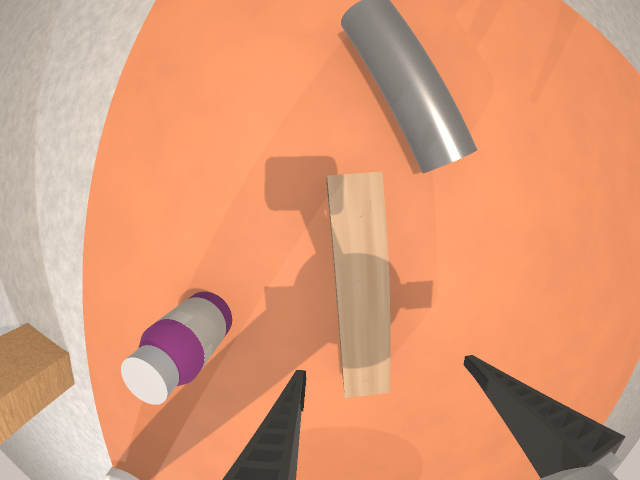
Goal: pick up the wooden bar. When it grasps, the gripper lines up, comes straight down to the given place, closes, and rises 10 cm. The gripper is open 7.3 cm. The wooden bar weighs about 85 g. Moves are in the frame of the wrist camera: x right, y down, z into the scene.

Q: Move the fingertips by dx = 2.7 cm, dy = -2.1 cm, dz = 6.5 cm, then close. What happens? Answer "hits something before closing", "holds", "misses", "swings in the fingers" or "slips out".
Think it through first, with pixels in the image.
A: Open fingertips: (352, 298) and (456, 291)
Their height above the table: 1.8 cm
Way in: a finger hits the wooden bar at (353, 309).
Answer: hits something before closing
